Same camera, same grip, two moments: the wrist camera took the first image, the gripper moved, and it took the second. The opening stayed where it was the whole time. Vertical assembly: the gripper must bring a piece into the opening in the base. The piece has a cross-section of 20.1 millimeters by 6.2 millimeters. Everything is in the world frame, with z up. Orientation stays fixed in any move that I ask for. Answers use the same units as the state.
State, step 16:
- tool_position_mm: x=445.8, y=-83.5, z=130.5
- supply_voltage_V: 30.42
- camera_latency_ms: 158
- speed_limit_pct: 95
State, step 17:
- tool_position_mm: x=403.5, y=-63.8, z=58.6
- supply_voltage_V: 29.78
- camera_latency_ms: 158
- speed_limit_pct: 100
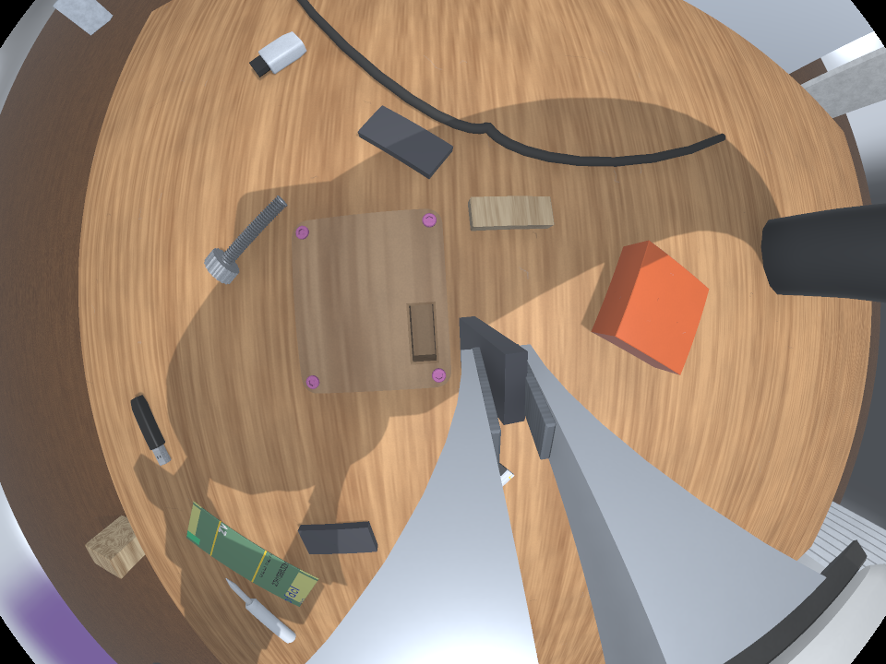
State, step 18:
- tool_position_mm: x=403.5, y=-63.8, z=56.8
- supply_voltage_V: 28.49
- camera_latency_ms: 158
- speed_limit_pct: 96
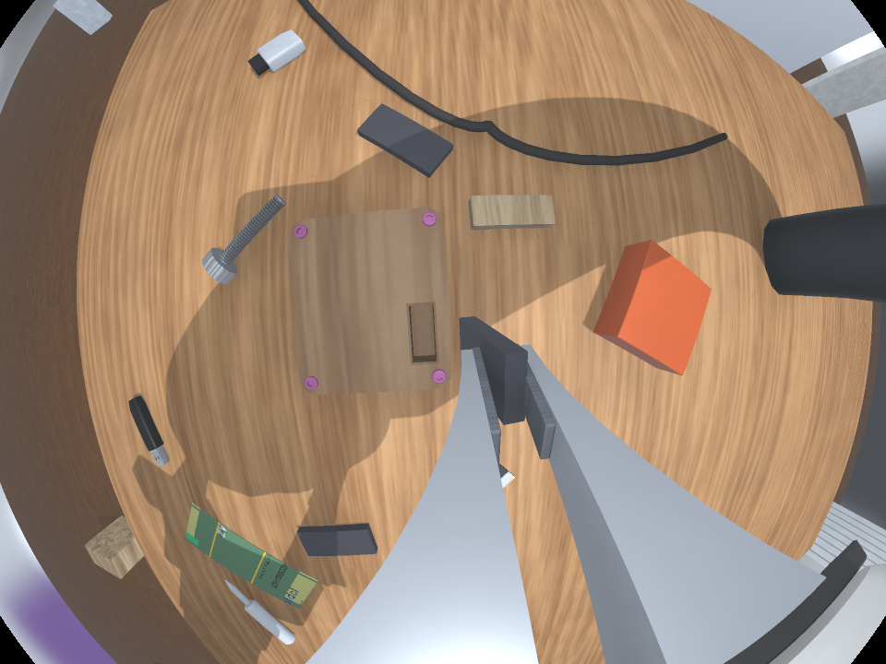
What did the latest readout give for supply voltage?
28.49 V
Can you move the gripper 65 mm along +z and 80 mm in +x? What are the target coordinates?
x=483.5, y=-63.8, z=121.8
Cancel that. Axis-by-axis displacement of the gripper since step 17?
x=0.0, y=0.0, z=-1.8
